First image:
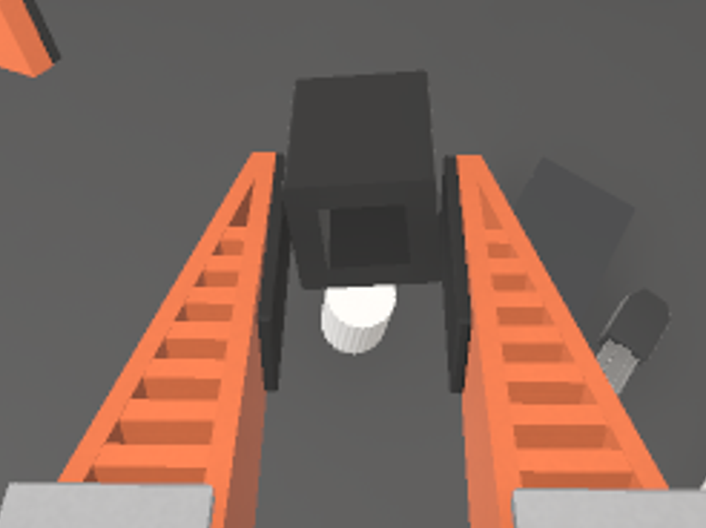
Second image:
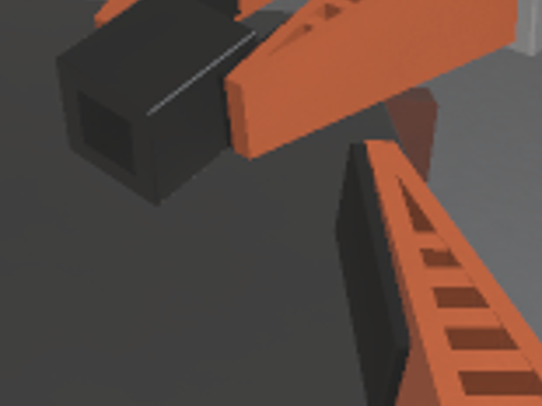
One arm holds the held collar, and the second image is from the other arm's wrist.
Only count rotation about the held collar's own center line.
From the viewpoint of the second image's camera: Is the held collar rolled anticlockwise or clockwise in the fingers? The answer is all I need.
Clockwise
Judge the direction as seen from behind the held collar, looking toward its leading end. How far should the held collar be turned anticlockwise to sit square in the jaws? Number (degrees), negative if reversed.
-6
